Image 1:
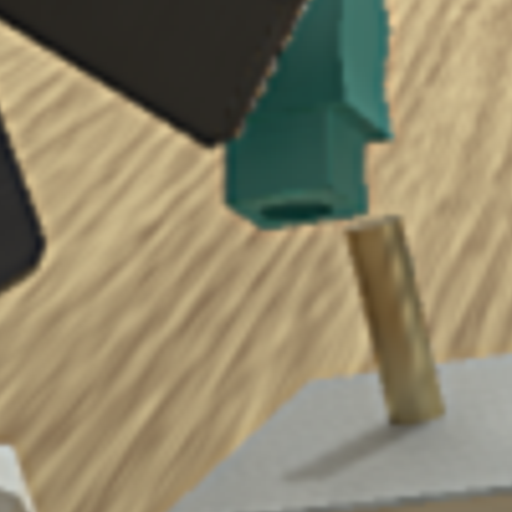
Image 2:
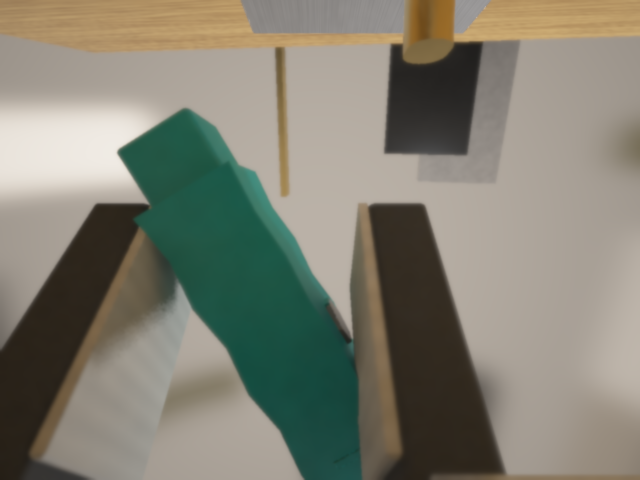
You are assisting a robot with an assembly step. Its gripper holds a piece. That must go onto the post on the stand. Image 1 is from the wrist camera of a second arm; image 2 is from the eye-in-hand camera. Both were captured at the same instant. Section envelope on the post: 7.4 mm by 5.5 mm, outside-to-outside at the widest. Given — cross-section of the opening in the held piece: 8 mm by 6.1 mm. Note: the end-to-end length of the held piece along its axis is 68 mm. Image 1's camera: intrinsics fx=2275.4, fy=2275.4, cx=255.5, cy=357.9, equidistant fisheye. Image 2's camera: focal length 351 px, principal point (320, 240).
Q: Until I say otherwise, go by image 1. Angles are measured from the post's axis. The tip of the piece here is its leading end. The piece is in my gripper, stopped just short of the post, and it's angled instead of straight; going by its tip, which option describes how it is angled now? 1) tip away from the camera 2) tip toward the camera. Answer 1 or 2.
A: 2

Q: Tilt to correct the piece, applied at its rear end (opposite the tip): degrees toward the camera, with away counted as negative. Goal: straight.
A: 28.3°

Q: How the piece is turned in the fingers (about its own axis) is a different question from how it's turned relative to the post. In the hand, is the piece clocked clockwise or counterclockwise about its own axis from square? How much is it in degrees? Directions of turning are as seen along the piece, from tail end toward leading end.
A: clockwise, 0.3 degrees

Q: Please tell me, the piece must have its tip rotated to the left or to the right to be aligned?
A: To the right.

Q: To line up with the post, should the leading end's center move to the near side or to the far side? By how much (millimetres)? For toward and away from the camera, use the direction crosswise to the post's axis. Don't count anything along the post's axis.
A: far side, 33.7 mm

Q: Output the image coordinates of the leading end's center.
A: (295, 211)

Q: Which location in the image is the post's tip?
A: (372, 222)

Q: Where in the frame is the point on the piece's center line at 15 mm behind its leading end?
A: (293, 80)

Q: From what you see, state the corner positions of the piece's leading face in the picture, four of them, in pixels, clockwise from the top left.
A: (219, 205), (330, 188), (370, 217), (262, 233)

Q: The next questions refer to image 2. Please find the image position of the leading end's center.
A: (170, 137)

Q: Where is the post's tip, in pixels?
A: (427, 52)

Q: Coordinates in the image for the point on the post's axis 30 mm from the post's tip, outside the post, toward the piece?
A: (419, 288)

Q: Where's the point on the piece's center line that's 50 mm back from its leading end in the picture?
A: (347, 420)

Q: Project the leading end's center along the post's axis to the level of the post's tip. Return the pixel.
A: (167, 67)

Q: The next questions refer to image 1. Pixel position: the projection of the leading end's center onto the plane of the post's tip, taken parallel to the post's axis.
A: (315, 294)

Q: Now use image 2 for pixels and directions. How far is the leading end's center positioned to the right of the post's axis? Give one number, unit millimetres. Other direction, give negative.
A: -33.8

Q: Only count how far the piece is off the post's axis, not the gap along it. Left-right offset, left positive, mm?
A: 33.8 mm
